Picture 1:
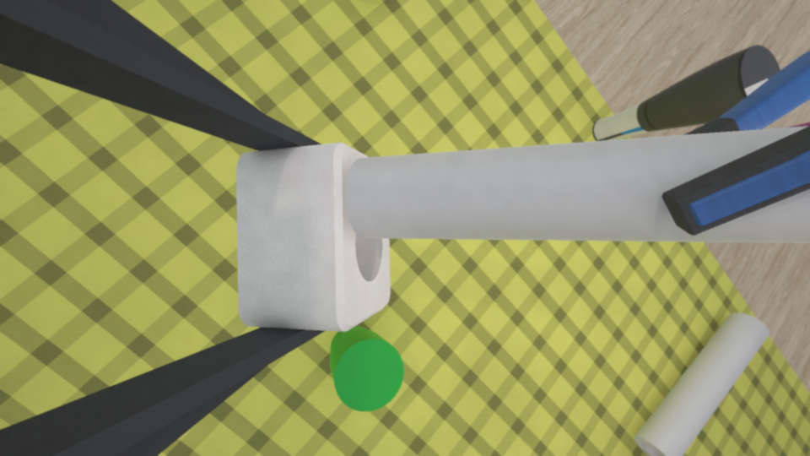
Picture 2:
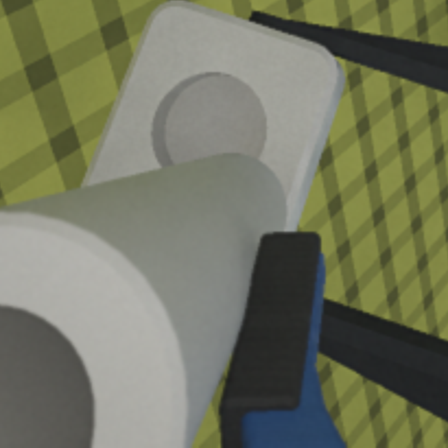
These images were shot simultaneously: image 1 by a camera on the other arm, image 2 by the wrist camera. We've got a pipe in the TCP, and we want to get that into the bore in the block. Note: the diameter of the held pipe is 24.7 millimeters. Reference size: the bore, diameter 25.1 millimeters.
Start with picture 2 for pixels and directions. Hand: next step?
Swing the pipe's rear end 4.1° to the left, pivoting on its tip. Shift the pipe 0.54 cm to the left and 1.70 cm toward the top of the picture. Then push it straight in.
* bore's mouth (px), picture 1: (370, 244)
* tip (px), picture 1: (364, 198)
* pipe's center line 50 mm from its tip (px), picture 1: (536, 193)
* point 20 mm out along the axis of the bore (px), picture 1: (428, 243)
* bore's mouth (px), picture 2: (209, 130)
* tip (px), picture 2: (227, 213)
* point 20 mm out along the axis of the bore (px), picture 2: (187, 131)
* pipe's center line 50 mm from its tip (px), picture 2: (189, 246)
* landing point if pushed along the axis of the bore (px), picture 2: (230, 212)
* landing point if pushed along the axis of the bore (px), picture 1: (357, 198)
